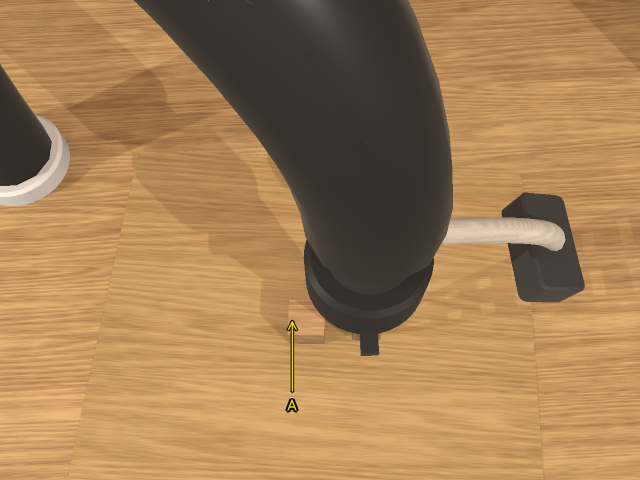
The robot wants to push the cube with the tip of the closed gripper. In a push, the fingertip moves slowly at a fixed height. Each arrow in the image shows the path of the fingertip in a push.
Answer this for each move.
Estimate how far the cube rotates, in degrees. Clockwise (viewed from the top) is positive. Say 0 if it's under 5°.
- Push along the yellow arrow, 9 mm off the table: 55
